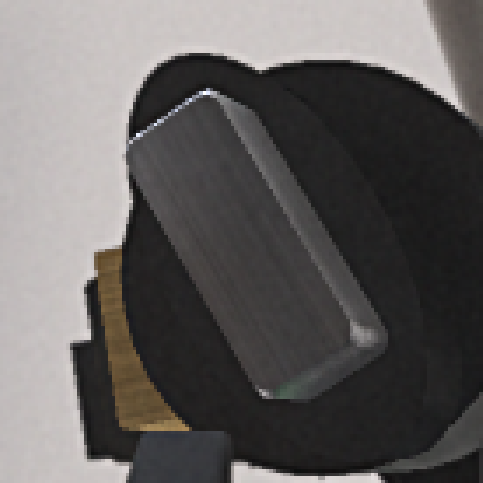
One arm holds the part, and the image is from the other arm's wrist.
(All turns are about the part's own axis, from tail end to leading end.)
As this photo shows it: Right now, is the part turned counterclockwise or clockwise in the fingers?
counterclockwise
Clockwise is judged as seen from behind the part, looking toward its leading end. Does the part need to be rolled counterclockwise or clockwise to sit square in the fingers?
counterclockwise
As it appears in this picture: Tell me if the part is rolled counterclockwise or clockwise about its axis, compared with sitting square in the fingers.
counterclockwise
